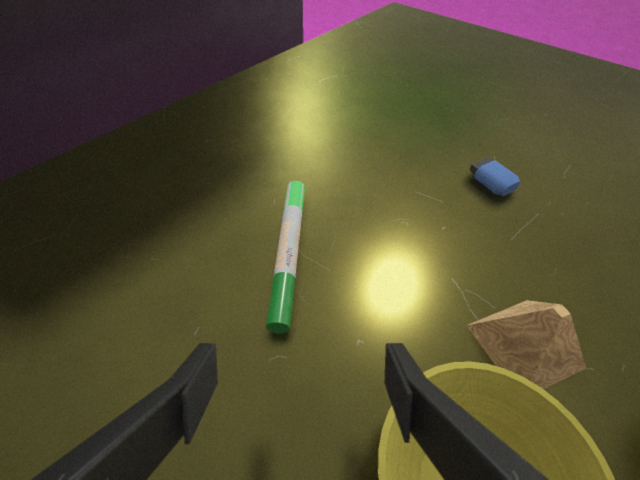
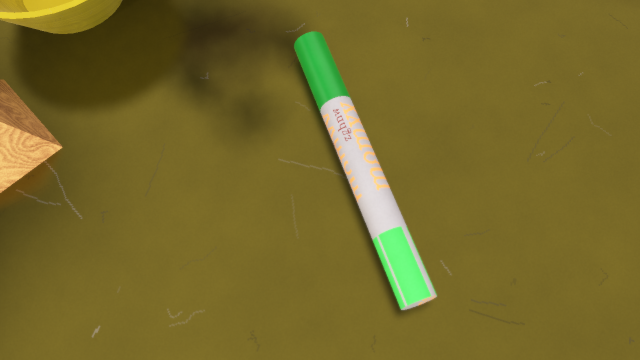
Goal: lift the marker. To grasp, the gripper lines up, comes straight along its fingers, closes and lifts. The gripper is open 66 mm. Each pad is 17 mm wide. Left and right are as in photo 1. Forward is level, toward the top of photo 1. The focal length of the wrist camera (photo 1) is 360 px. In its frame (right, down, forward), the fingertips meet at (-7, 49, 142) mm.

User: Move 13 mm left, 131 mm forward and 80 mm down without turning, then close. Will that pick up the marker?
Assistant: Yes.

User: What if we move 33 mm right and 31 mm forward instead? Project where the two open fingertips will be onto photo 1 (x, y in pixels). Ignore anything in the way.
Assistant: (304, 295) and (450, 295)

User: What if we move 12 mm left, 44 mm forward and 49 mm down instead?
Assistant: (228, 320) and (343, 320)

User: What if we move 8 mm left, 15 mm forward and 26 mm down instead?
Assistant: (216, 353) and (355, 353)

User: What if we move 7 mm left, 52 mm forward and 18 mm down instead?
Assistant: (228, 278) and (354, 279)

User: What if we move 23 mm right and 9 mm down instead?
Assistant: (278, 372) and (437, 371)

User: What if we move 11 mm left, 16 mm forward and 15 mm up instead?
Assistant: (187, 307) and (357, 307)

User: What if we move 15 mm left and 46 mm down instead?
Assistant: (204, 399) and (339, 398)

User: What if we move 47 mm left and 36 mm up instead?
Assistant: (43, 318) and (254, 318)
